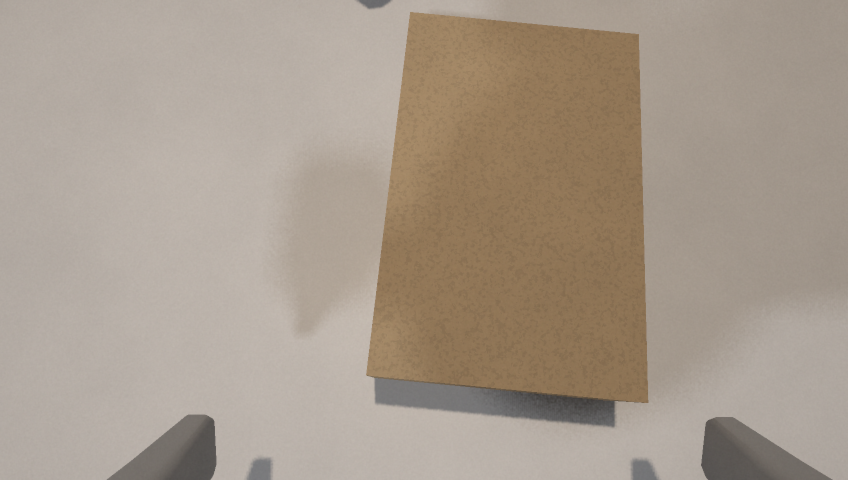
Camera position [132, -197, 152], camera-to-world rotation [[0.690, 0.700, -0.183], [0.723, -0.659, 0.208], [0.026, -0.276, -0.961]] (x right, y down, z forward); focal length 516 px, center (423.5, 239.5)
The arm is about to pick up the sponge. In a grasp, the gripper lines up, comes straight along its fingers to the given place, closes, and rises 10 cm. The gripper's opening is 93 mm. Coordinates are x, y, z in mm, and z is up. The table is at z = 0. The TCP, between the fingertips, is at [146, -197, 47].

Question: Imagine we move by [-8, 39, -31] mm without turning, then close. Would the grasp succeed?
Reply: Yes.

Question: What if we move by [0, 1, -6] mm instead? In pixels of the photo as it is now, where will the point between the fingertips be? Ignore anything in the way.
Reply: [463, 436]

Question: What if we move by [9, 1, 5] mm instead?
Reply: [504, 478]
